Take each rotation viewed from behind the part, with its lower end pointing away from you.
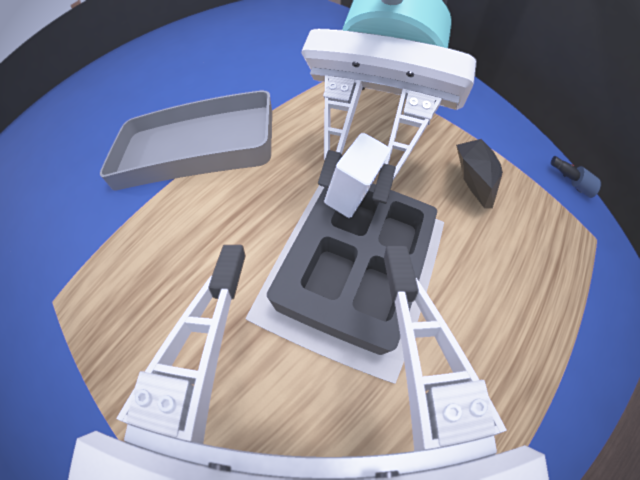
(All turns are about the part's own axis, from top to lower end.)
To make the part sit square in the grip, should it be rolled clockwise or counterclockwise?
counterclockwise
